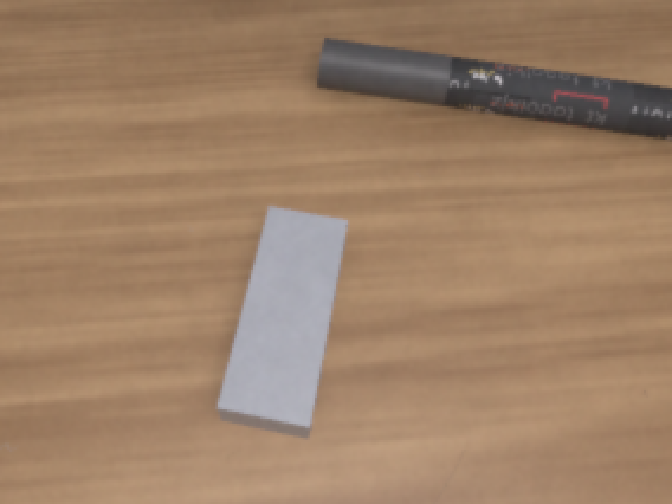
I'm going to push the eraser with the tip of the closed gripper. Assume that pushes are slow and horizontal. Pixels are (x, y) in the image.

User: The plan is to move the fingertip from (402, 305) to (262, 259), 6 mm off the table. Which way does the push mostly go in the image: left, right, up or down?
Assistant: left

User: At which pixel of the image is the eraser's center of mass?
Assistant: (287, 315)

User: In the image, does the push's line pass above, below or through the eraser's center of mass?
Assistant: Above it

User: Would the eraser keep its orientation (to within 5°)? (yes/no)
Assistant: no
